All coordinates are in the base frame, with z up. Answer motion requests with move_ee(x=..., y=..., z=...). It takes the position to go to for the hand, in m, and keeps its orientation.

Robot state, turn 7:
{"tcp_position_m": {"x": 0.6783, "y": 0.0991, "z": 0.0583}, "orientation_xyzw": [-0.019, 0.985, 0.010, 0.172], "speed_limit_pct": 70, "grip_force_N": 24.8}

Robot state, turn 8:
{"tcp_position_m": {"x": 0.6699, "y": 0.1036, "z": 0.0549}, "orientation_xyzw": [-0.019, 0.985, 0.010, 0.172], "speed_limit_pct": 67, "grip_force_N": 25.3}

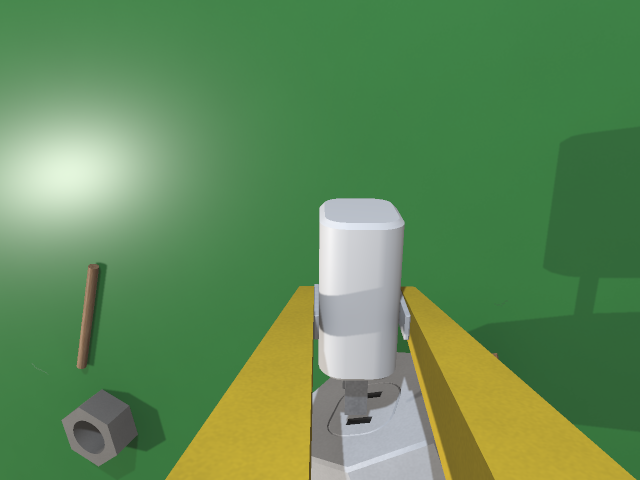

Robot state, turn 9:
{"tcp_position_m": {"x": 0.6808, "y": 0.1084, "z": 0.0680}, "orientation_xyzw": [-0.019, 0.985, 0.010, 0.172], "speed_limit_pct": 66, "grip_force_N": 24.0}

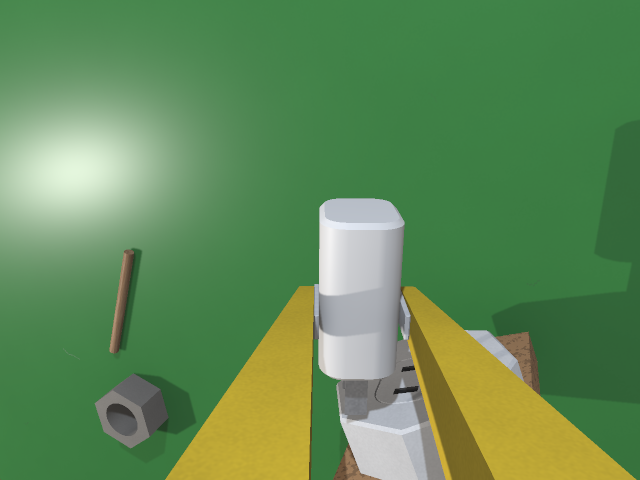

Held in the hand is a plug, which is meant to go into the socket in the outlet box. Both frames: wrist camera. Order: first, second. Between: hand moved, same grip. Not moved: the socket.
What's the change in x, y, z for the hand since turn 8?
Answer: {"x": 0.0109, "y": 0.0048, "z": 0.0131}
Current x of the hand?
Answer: 0.6808
